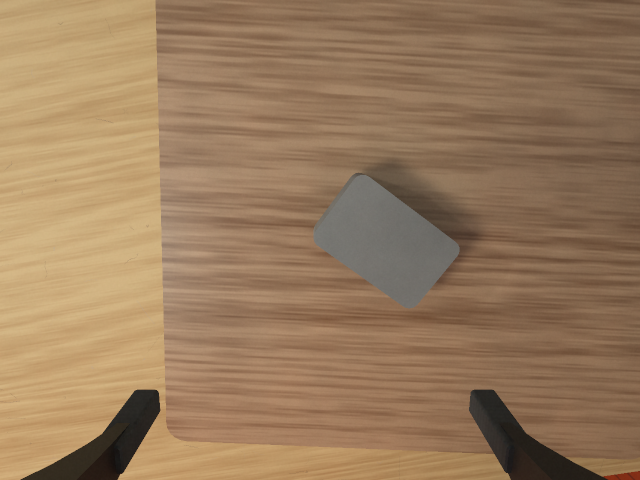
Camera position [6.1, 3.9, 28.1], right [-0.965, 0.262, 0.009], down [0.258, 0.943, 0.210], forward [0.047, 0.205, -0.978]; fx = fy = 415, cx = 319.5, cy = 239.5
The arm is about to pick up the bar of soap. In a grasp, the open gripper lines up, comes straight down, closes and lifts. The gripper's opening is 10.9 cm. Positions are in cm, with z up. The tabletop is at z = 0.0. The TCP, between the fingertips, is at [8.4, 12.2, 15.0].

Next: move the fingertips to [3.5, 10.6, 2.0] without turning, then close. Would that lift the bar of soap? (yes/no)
yes

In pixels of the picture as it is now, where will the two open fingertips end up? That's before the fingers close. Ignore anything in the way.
[298, 241] and [466, 242]

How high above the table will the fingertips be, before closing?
2.0 cm

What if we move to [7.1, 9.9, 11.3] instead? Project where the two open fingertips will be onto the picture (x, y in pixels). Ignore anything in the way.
[203, 295] and [459, 295]

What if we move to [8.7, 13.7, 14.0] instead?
[176, 421] and [460, 421]

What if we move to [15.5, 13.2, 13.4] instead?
[17, 441] and [288, 441]

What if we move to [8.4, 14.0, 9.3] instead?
[214, 363] and [434, 363]

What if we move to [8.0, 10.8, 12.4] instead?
[183, 331] and [451, 331]

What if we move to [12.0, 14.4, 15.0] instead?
[89, 475] and [386, 474]

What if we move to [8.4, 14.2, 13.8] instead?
[189, 425] and [467, 424]
